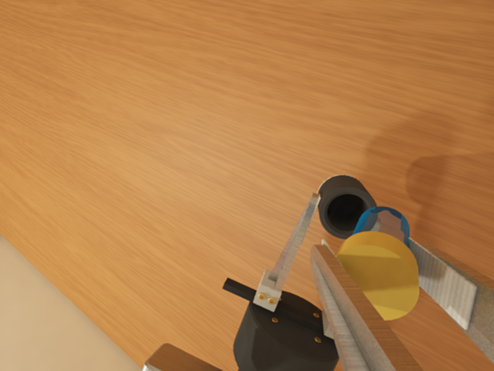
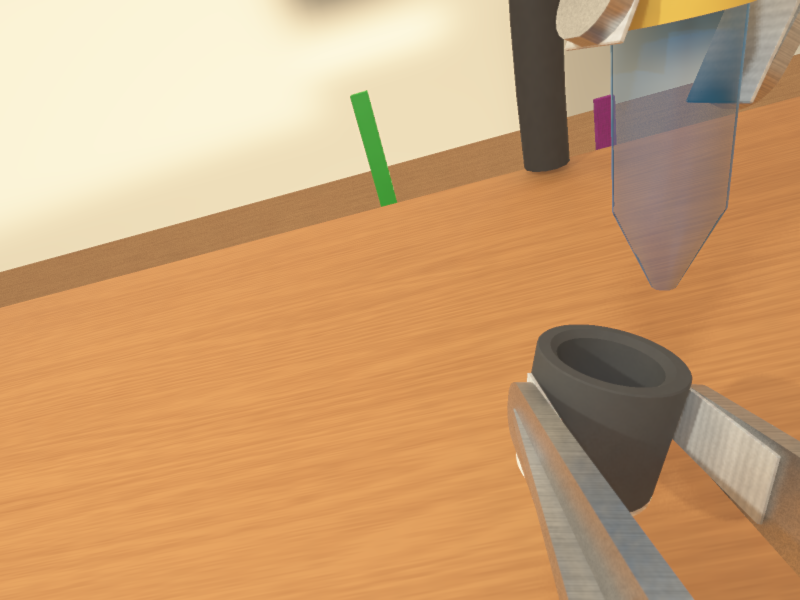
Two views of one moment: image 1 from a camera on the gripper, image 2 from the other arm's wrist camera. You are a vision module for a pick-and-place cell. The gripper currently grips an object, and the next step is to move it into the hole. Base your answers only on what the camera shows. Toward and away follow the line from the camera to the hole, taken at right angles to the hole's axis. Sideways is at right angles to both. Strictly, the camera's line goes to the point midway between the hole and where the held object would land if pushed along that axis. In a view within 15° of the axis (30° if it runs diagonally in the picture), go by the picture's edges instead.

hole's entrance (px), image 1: (347, 213)
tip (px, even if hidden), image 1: (385, 215)
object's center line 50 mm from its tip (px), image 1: (378, 249)
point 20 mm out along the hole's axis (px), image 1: (352, 224)
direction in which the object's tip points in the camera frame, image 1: [0.48, -0.23, 0.84]
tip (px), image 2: (663, 284)
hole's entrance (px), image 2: (610, 354)
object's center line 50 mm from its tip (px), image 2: (672, 96)
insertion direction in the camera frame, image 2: [-0.05, 0.92, 0.38]
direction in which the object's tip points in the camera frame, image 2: [0.23, 0.86, 0.46]
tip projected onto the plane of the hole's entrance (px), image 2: (648, 337)
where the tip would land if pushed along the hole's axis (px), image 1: (379, 206)
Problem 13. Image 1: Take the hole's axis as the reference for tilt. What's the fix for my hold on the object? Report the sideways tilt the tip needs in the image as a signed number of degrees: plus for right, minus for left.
-15°
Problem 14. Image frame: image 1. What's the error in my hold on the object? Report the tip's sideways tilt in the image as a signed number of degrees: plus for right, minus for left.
15°
